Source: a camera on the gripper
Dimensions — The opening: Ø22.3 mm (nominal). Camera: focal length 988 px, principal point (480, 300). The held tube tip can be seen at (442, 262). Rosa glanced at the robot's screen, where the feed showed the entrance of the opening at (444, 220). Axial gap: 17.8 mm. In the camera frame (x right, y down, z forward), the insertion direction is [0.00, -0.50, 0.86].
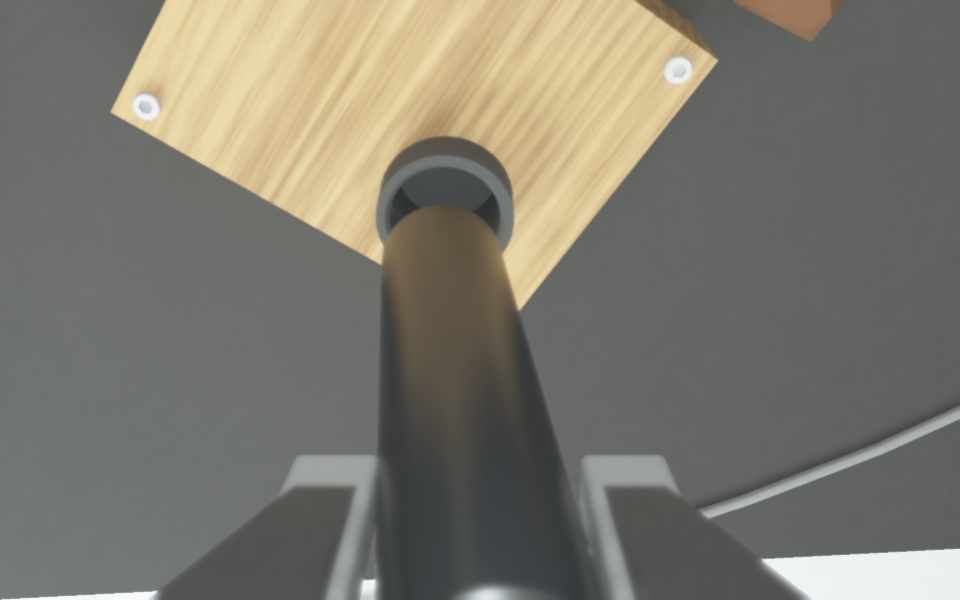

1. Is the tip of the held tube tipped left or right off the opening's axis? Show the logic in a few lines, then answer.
Tip at (442, 262)
50 mm back along its center line: (459, 394)
If it were straight, that would be at (431, 430)
The difference has a component of 25.6 px right
At about 7.24 px/mm, that's 25.6 / 7.24 = 3.5 mm
Its rear end leans asin(3.5 / 50) = 4° that way, so its tip points left
=> Left
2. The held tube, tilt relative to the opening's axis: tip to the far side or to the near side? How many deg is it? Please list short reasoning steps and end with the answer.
If it were straight, the held tube would be seen about 28° from end-on
It's seen about 21° from end-on
Its rear end leans 28 - 21 = 7° to the near side, so its tip points to the far side
=> Far side, 7 deg
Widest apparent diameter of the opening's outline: 112 px
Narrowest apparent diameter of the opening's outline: 100 px
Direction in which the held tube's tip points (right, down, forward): [-0.08, -0.40, 0.91]
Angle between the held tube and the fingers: 10 deg
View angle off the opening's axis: 26 deg
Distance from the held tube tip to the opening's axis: 0.1 mm
